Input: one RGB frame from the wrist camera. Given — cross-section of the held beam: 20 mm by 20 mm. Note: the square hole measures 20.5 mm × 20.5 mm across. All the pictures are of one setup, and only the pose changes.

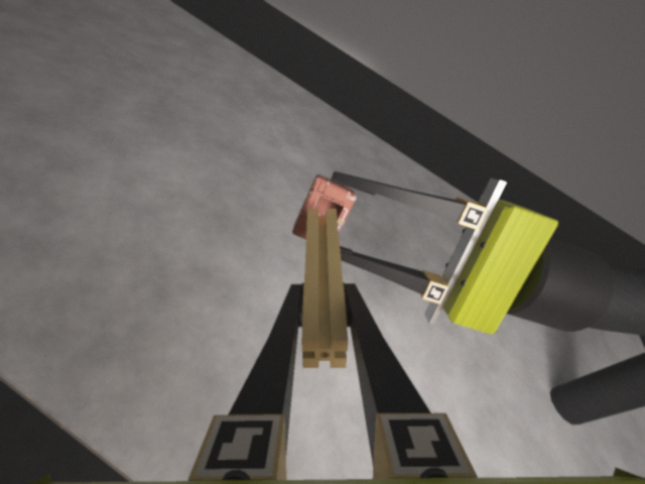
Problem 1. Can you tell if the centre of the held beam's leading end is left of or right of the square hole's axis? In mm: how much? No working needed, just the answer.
3.2 mm left
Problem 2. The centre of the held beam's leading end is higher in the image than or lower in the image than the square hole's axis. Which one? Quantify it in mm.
2.3 mm lower
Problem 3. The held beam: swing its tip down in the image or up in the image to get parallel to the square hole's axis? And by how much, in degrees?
17 degrees down
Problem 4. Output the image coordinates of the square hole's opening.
(326, 213)
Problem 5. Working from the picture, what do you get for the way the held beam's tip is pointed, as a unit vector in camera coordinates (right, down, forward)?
[-0.01, -0.59, 0.81]

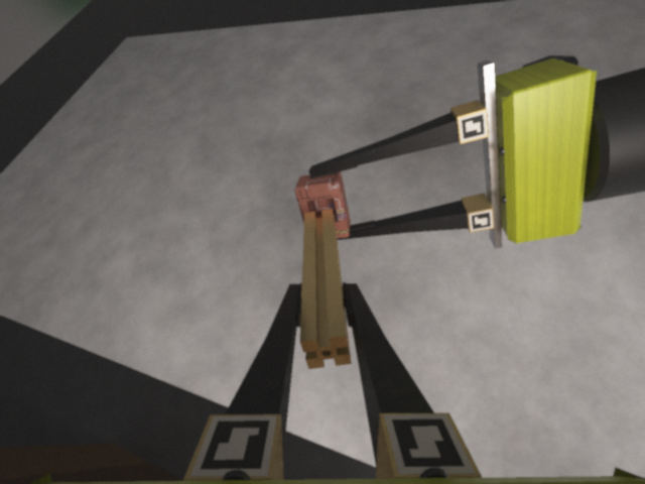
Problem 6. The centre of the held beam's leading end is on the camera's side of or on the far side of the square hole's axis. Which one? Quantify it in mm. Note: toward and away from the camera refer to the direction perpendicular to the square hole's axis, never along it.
2.5 mm to the far side
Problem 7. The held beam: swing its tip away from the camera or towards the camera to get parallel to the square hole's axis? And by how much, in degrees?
3 degrees towards
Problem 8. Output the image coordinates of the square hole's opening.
(322, 211)
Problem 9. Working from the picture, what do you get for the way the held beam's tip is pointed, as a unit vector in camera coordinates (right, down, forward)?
[-0.03, -0.57, 0.82]

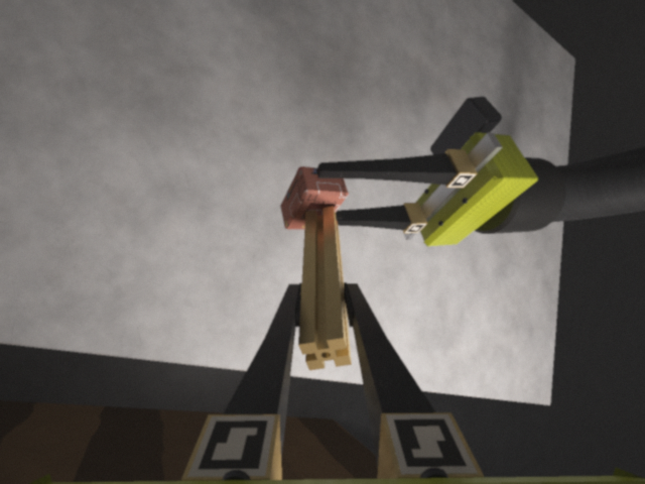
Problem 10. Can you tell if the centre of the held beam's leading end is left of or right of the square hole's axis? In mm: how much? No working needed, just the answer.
1.4 mm right
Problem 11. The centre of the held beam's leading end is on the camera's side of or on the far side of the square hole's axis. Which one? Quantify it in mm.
2.9 mm to the far side
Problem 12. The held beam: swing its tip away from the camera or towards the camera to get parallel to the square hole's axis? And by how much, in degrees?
28 degrees towards
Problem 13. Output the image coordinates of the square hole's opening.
(318, 211)
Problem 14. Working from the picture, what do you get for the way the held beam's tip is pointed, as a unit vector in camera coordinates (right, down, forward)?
[-0.01, -0.59, 0.81]

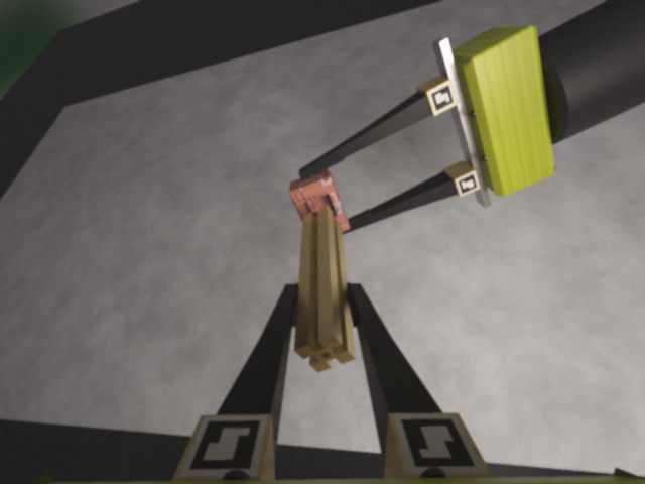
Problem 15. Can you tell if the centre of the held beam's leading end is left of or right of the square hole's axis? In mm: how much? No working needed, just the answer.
0.2 mm left
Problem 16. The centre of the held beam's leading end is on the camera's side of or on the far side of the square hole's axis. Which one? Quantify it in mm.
0.0 mm
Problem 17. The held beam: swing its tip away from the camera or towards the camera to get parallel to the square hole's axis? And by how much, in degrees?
4 degrees away
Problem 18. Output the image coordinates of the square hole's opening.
(320, 209)
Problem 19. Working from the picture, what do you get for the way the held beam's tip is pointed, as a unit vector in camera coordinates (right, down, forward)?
[-0.01, -0.59, 0.81]
